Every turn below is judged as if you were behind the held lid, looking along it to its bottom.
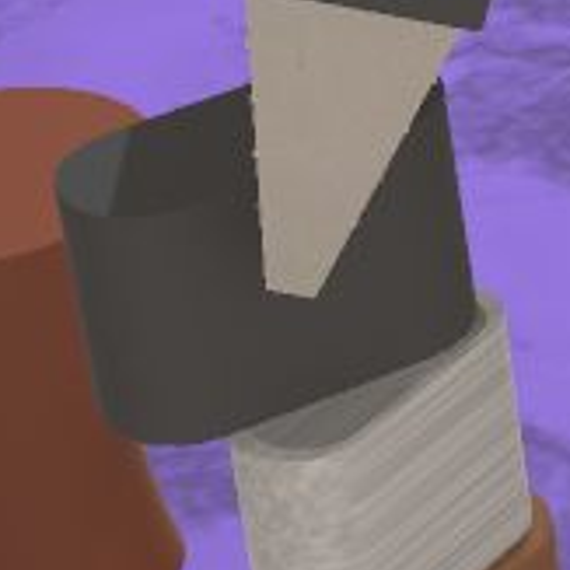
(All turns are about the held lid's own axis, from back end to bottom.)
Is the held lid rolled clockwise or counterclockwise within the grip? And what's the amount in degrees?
Counterclockwise, 30°
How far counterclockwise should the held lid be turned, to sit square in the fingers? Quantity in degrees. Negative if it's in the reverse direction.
-30
